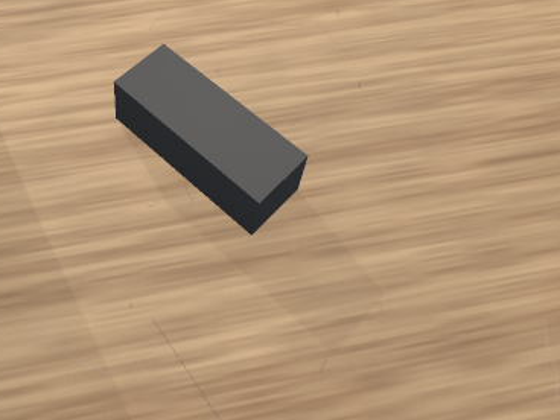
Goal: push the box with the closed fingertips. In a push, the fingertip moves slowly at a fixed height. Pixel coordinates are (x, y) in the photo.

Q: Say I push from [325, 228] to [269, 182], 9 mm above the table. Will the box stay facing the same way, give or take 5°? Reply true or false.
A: true
